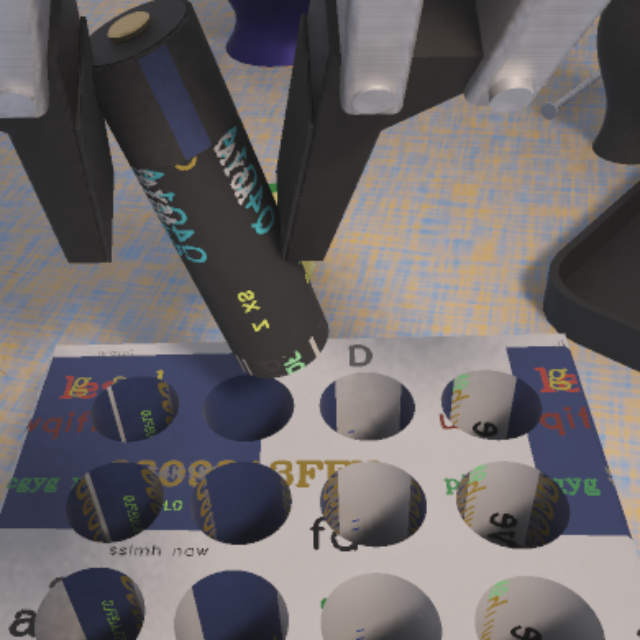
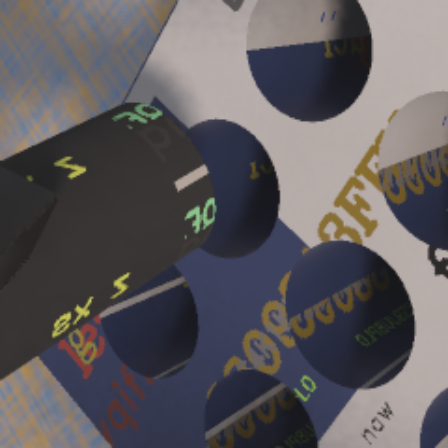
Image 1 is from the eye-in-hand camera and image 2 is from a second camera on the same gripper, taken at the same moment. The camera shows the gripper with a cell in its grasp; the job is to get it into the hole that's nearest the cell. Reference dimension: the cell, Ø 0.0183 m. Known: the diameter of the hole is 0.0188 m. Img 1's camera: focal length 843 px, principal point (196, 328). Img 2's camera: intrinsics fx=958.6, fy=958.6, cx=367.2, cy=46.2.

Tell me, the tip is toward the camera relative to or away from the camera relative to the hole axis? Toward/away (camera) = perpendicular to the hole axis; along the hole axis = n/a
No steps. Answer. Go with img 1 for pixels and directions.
toward

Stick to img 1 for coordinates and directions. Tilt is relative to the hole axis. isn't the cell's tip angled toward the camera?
no

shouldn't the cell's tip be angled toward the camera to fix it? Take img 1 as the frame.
yes

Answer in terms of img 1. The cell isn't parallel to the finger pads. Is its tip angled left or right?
right

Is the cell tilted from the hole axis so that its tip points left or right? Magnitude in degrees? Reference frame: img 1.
right, 15.4°

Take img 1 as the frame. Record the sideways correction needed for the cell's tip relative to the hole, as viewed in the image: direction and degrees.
Left, 15.4°
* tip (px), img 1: (282, 342)
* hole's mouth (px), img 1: (248, 406)
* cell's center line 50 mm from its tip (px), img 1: (174, 120)
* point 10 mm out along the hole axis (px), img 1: (243, 371)
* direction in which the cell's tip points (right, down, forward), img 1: [0.39, 0.68, 0.63]
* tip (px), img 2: (157, 176)
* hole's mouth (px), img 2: (221, 188)
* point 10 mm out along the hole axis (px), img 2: (171, 204)
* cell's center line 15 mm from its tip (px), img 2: (48, 238)
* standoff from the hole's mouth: 18.9 mm
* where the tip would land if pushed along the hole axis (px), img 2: (256, 149)
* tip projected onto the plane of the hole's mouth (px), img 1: (287, 411)
